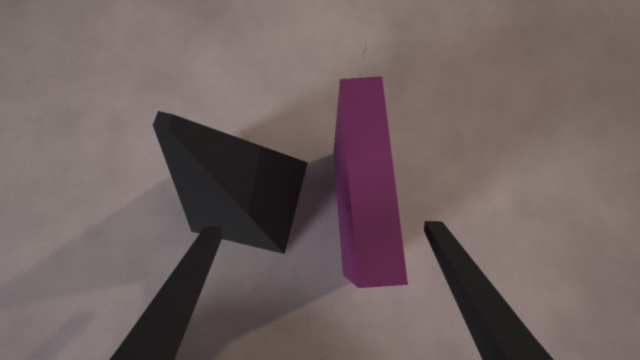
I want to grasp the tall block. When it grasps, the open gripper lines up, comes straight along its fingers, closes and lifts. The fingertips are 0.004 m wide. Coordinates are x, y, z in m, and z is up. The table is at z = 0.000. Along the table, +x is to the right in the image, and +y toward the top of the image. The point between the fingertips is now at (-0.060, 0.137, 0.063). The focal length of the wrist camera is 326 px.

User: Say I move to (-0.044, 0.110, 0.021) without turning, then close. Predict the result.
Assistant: The fingers miss it, and close on air.
